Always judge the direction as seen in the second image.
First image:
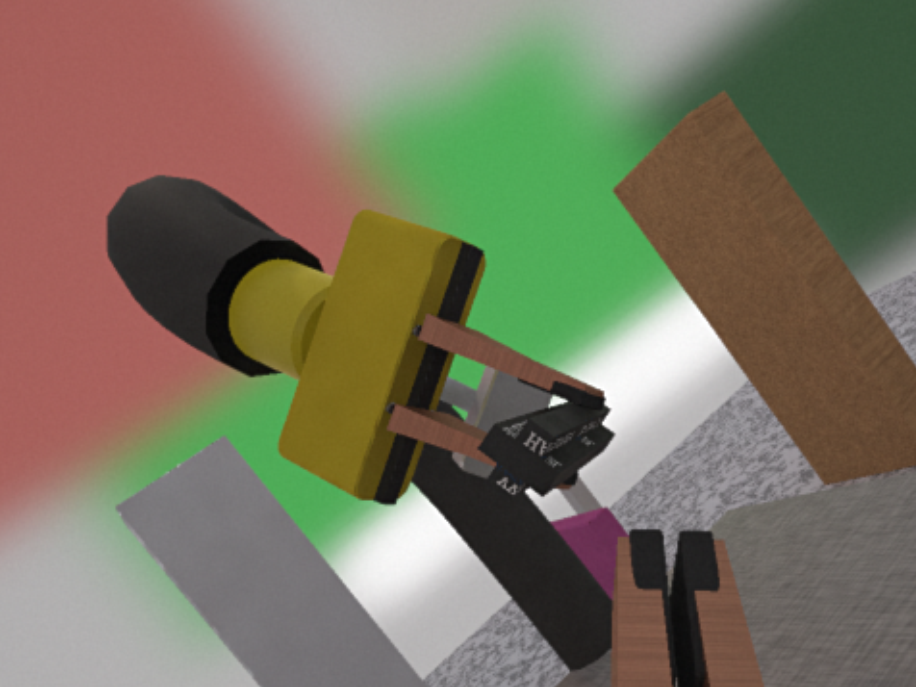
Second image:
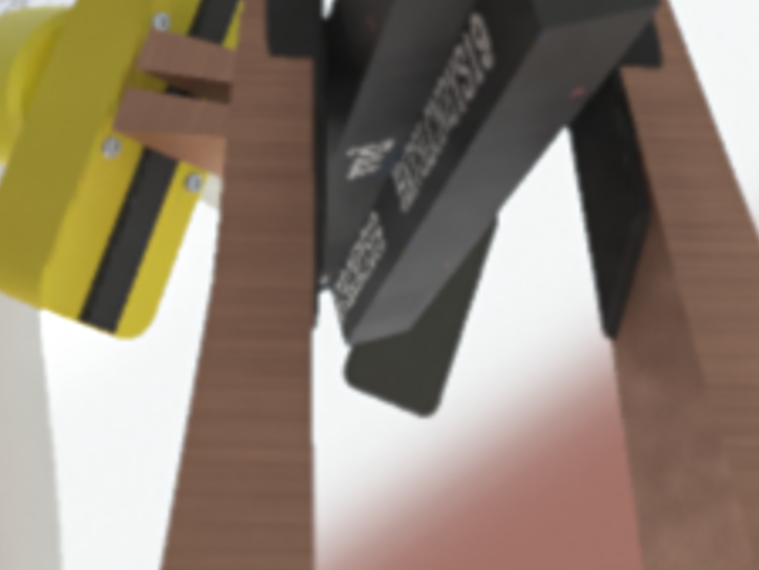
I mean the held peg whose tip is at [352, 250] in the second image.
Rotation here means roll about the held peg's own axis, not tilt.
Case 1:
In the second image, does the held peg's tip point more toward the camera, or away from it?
Away
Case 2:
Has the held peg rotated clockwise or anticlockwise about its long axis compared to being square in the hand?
Anticlockwise
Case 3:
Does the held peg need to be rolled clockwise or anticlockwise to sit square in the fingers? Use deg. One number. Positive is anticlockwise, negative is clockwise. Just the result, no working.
-16
